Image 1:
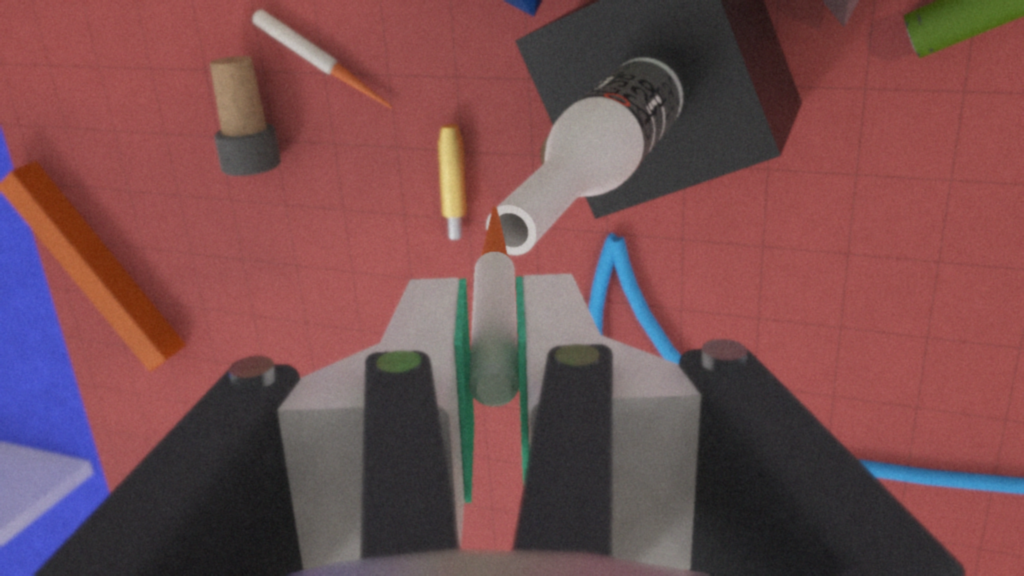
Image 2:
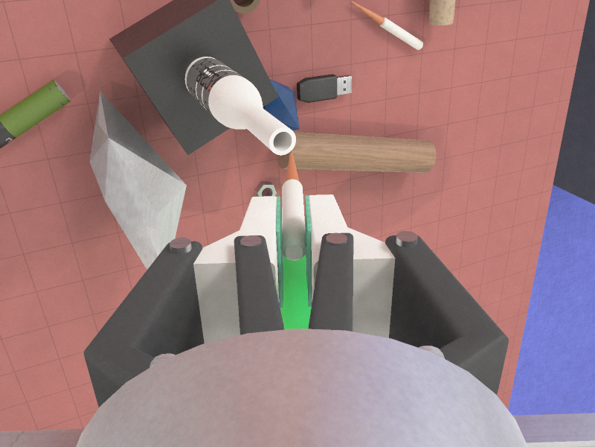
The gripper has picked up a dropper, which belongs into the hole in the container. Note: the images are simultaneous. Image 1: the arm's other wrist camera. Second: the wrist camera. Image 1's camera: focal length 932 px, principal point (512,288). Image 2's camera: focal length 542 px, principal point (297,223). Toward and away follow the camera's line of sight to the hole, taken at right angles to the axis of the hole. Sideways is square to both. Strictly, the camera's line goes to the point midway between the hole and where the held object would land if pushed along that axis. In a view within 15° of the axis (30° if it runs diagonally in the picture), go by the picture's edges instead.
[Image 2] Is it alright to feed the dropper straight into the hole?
Not yet. Swing the dropper's tail end 22° to the right, pivoting on its leading end. Move the dropper 2.7 mm to the left and 4.6 mm toward the top of the picture. Then slide it straight in.
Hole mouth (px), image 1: (511,230)
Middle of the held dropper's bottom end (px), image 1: (494,208)
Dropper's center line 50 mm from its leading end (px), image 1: (494,328)
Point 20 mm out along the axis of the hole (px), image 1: (470,271)
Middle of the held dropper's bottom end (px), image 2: (291,153)
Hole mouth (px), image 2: (282,141)
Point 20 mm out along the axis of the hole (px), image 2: (305,160)
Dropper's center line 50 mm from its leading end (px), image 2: (293,220)
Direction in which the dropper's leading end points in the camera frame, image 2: [-0.02, -0.49, 0.87]
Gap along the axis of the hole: 1.5 mm
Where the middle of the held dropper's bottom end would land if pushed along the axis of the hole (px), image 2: (289,152)
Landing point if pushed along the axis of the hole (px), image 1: (497,206)
